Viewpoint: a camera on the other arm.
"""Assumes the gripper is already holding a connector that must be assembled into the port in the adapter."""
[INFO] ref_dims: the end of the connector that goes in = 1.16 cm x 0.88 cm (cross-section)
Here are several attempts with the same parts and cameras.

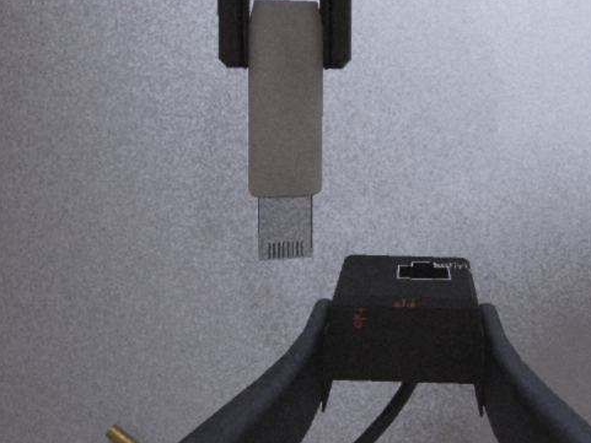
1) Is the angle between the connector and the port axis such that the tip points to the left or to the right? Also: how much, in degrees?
0.0 degrees

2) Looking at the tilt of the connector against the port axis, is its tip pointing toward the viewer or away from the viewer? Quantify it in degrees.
0.0 degrees

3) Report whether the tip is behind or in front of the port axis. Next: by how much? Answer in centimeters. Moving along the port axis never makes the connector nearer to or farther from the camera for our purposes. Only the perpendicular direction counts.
In front, 0.5 cm
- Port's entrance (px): (423, 272)
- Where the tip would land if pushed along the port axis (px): (285, 283)

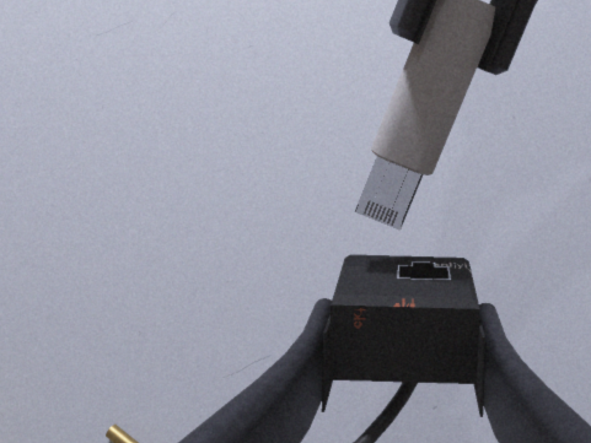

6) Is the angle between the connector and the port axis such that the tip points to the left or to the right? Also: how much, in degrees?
Left, 20.5 degrees

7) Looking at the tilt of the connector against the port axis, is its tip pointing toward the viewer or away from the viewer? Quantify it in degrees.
Toward, 1.0 degrees

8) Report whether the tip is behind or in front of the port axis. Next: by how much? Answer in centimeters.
Behind, 0.2 cm
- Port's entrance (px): (423, 272)
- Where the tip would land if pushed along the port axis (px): (377, 268)

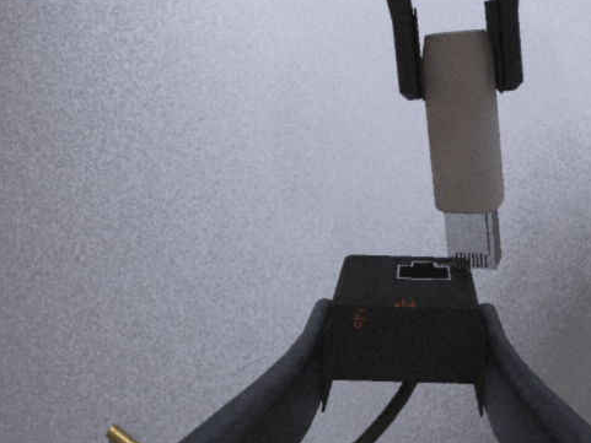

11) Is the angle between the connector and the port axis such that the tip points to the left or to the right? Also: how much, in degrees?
Right, 7.0 degrees

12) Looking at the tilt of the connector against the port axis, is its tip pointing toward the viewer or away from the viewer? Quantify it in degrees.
Away, 1.8 degrees

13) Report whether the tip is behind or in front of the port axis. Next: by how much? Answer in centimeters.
Behind, 0.4 cm
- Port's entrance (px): (423, 272)
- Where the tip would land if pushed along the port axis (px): (475, 269)

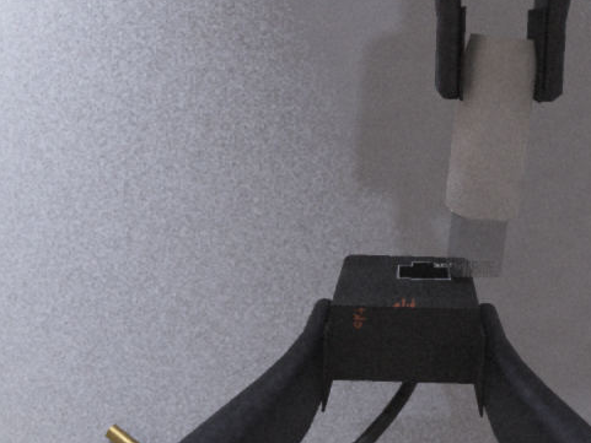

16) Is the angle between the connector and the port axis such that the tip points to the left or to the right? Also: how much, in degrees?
Left, 4.8 degrees

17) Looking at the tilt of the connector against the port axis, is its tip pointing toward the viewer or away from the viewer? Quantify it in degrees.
Toward, 0.8 degrees
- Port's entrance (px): (423, 272)
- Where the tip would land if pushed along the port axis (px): (472, 274)

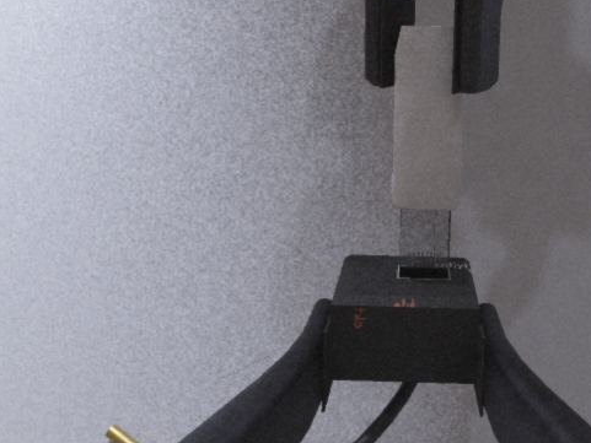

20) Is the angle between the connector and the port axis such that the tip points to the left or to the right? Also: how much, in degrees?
Right, 0.1 degrees

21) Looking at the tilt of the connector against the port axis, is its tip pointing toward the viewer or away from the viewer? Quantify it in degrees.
0.0 degrees

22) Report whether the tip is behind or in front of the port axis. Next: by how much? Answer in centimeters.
0.0 cm
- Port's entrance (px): (423, 272)
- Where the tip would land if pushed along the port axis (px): (423, 272)
